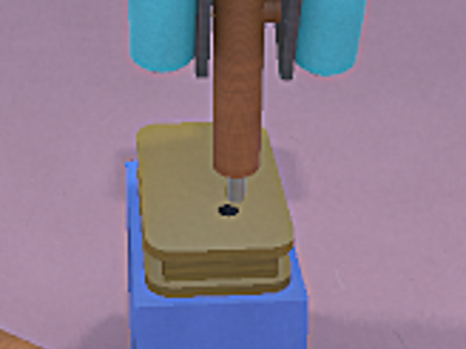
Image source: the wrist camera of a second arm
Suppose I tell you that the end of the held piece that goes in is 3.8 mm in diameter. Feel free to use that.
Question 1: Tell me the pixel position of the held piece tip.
[235, 197]
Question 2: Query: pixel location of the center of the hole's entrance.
[228, 210]
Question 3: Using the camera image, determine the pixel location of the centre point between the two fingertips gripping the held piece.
[242, 48]
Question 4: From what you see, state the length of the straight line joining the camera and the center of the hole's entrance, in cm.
23.7 cm
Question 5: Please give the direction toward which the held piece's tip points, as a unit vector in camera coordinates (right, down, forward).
[0.00, 0.78, 0.63]
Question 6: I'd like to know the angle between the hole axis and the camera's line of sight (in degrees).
56
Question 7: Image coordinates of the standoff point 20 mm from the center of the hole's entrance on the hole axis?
[231, 126]
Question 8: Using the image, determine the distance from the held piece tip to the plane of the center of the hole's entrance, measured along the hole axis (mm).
3.2
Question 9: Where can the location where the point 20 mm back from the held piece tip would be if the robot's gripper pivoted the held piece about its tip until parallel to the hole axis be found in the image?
[239, 112]
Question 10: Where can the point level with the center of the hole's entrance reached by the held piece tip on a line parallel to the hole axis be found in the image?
[235, 210]
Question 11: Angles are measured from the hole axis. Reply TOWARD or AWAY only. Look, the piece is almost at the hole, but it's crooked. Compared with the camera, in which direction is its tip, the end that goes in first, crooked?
AWAY
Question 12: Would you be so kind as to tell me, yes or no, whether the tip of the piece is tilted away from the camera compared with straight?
Yes
